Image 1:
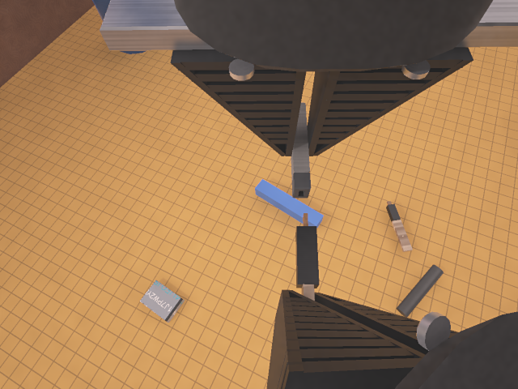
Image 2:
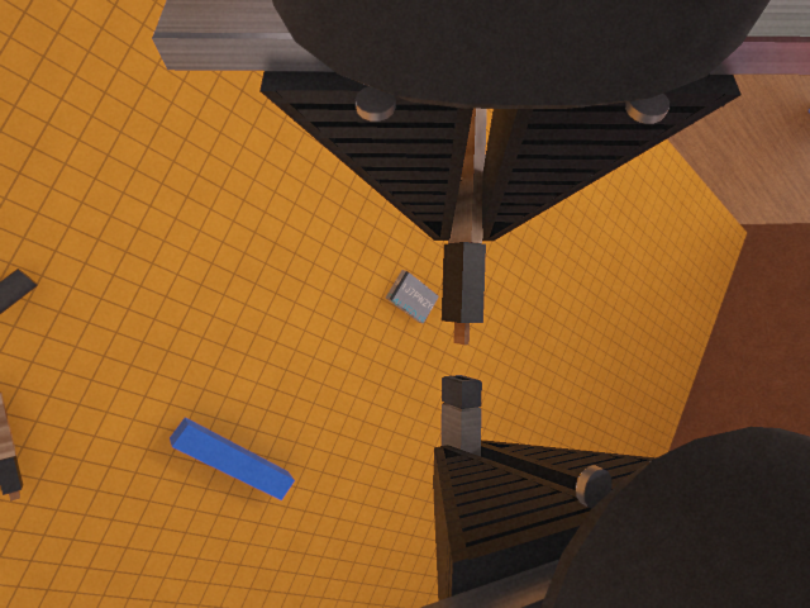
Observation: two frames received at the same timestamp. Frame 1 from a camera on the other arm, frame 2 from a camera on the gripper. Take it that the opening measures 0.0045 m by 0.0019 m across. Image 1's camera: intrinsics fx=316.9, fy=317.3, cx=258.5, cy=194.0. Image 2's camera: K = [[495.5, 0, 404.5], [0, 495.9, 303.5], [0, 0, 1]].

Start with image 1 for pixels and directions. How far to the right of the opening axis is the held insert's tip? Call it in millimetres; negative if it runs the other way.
1
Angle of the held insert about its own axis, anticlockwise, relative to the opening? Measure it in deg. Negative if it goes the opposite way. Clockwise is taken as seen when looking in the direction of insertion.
2
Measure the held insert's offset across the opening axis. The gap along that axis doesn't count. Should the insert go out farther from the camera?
Yes
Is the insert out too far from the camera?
No
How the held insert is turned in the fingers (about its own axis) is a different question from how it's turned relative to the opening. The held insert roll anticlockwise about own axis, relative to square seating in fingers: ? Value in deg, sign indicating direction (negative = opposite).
32
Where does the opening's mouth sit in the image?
(301, 193)
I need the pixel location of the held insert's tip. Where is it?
(305, 215)
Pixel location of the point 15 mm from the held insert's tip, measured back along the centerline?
(306, 260)
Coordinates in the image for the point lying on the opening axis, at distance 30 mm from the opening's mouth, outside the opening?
(306, 284)
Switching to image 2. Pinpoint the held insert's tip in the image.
(461, 344)
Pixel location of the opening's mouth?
(461, 378)
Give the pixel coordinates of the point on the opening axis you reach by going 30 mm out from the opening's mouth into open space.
(463, 247)
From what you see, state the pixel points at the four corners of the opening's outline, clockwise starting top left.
(452, 376), (459, 376), (470, 379), (463, 380)
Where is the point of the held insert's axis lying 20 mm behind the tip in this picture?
(464, 256)
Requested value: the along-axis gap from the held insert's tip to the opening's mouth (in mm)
8
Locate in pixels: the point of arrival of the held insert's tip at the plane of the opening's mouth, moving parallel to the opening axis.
(460, 378)
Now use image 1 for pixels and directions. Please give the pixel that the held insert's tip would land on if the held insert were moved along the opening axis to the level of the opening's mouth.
(304, 192)
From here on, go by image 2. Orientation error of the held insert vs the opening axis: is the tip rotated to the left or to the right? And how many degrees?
1 degree left
